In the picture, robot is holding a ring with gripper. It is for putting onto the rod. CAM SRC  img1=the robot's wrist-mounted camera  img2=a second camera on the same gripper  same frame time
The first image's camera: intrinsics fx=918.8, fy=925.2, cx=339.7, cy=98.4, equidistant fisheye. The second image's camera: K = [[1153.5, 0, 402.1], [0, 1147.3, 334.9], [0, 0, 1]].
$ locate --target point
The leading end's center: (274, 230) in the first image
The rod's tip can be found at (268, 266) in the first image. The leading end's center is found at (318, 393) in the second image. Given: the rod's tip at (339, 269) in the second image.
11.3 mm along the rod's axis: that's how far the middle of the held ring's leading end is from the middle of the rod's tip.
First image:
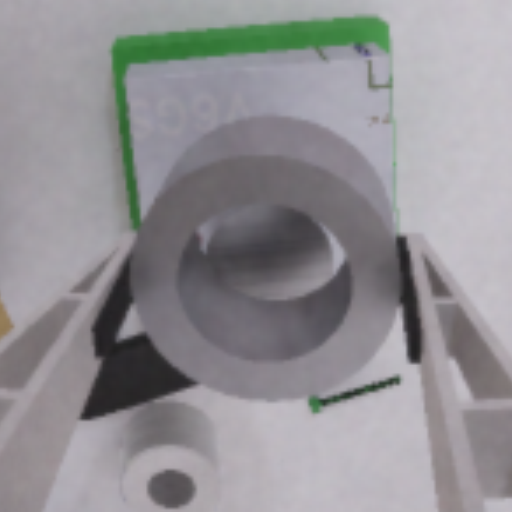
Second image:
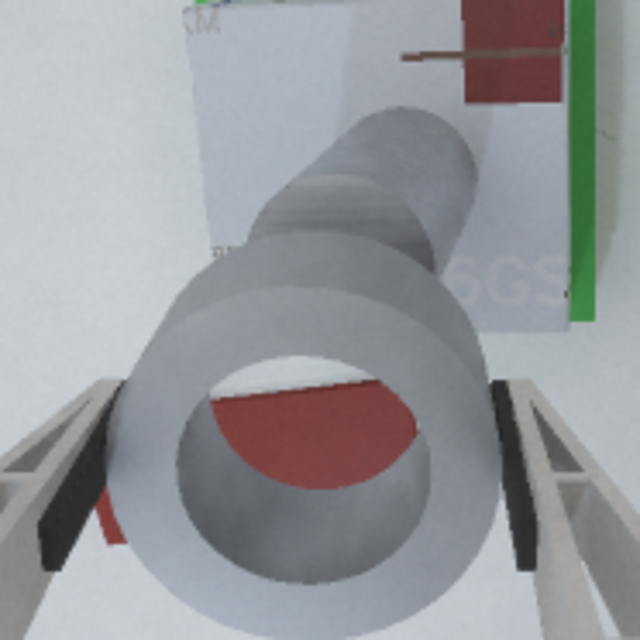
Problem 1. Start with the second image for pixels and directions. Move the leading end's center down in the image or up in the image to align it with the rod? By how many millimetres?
up, 10.8 mm
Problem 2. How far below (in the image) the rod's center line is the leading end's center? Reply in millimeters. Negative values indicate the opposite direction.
10.8
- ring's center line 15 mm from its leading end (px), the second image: (307, 452)
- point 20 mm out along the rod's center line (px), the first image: (280, 318)
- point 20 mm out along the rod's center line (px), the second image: (296, 328)
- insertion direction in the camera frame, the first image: [-0.16, -0.23, 0.96]
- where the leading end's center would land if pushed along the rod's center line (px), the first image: (267, 206)
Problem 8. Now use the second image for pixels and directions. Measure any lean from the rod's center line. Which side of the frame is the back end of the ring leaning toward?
Right
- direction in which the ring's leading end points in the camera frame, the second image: [0.00, -0.34, 0.94]
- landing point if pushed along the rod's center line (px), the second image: (340, 355)
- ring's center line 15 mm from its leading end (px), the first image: (266, 271)
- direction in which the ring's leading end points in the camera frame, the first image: [0.00, -0.24, 0.97]
